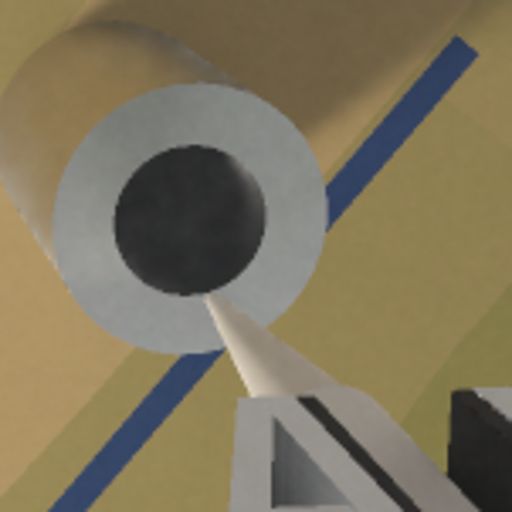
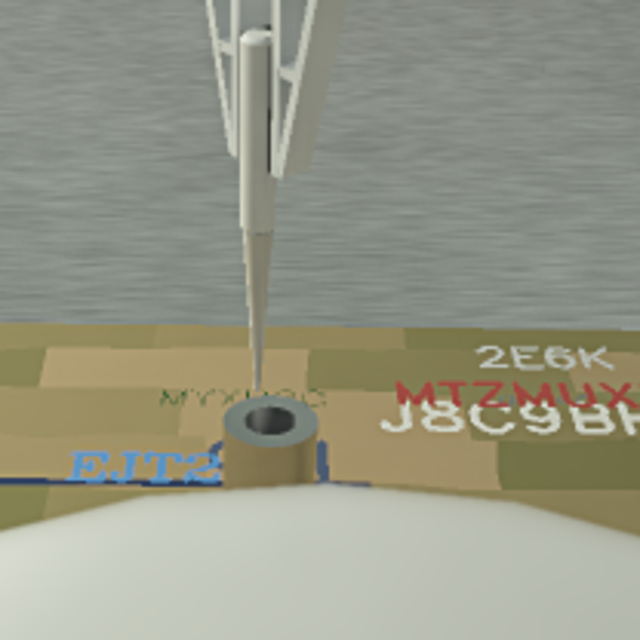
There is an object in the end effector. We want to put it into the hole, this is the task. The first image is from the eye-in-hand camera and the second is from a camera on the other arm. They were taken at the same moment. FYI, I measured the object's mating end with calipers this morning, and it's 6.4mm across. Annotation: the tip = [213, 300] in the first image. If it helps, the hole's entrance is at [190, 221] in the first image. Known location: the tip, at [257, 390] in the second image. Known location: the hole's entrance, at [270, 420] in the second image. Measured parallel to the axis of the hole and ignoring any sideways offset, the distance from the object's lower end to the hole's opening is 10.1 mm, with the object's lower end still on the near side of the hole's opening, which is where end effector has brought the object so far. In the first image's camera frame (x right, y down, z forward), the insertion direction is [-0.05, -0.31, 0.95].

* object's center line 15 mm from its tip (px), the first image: [251, 346]
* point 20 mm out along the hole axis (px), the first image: [241, 274]
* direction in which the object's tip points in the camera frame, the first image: [-0.03, -0.31, 0.95]
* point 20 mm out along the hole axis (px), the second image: [272, 346]
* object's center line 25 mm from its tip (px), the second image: [257, 291]
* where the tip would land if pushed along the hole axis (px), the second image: [257, 426]
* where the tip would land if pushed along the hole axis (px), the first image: [189, 272]
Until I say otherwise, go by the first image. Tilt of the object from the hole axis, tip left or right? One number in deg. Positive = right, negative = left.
+1
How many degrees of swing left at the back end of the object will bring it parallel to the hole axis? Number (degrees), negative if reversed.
-1
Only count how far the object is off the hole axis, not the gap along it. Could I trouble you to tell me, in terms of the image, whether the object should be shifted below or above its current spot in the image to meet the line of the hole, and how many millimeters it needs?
Above, 4.3 mm
